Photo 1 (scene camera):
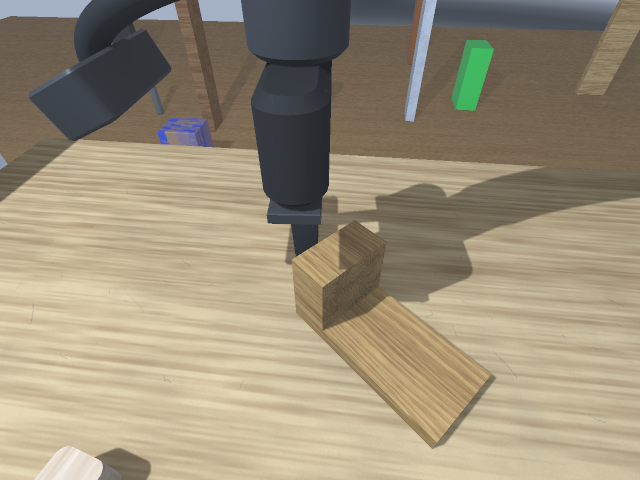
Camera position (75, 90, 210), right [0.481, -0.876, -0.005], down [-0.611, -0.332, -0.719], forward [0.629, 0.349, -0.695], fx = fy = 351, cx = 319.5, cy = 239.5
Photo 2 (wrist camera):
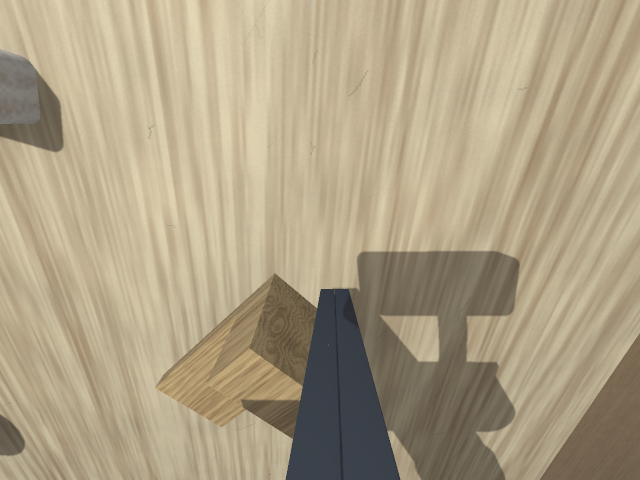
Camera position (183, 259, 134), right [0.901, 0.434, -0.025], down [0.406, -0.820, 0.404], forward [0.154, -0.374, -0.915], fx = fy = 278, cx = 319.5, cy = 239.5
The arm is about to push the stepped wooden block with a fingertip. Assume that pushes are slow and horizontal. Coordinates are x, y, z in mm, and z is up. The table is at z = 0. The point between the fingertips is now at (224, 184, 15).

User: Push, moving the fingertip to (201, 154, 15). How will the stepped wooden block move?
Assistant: It slides, and turns counterclockwise by about 15° (seen from above).

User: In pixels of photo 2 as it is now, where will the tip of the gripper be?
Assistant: (271, 324)
